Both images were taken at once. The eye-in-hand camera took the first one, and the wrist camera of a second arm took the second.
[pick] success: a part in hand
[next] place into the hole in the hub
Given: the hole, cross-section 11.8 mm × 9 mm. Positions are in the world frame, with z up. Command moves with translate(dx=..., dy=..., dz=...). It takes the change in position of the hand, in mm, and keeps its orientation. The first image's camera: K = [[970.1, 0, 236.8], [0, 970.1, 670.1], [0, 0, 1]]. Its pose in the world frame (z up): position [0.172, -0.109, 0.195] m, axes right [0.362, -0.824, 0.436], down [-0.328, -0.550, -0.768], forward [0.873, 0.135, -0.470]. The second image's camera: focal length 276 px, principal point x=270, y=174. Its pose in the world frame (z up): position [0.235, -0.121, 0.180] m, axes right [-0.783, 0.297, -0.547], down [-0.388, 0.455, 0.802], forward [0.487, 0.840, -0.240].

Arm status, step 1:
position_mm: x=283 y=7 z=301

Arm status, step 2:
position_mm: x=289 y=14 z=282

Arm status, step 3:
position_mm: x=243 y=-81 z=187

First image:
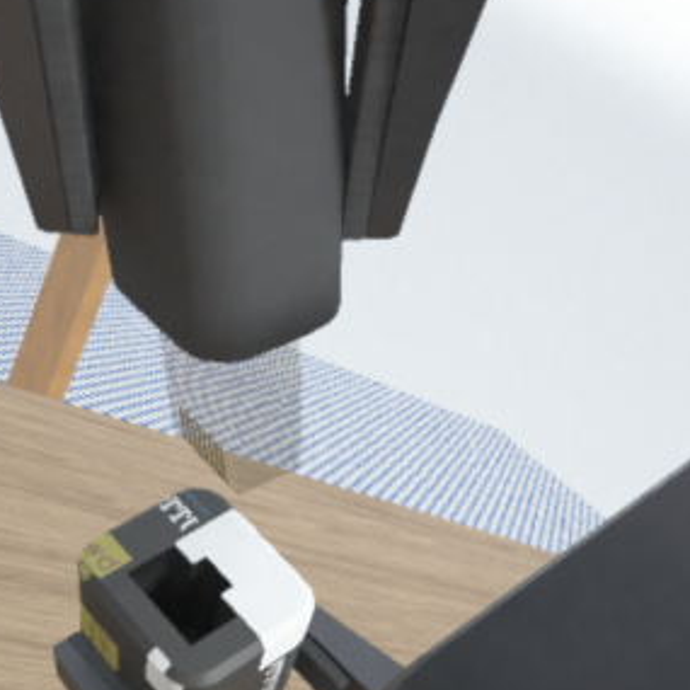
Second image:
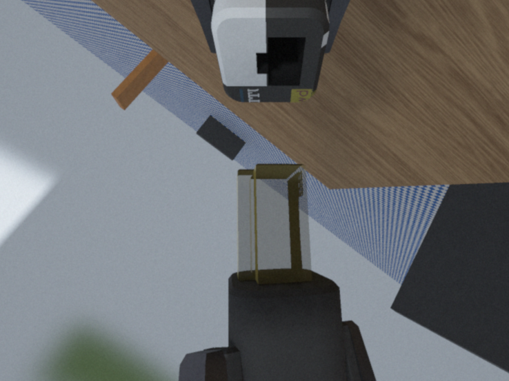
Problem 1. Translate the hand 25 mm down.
translate(dx=0, dy=0, dz=-25)
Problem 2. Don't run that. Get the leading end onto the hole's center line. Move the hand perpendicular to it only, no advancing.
translate(dx=-1, dy=3, dz=-1)
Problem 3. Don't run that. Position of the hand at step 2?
x=289 y=14 z=282
